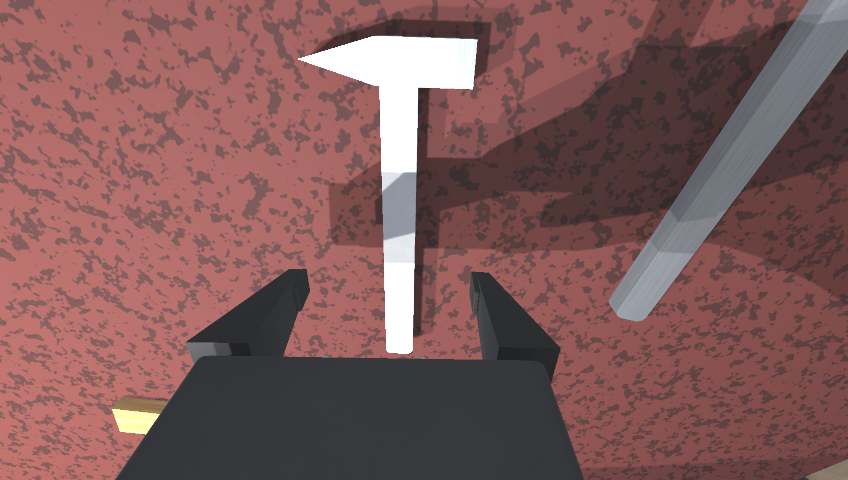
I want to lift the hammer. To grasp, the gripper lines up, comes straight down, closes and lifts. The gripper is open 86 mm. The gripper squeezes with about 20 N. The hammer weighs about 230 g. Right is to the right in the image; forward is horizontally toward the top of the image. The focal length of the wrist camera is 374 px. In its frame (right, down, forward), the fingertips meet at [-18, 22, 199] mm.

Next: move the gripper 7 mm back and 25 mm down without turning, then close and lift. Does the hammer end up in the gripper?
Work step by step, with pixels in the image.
Open fingertips: [322, 265] and [465, 267]
Their height above the table: 18 mm
Way in: clear.
Between the pads: nothing. They close 3 mm short of it.
Answer: No

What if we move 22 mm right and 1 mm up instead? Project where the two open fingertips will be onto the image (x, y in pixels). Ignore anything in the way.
[350, 280] and [511, 283]

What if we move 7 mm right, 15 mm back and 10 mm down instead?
[329, 291] and [478, 293]
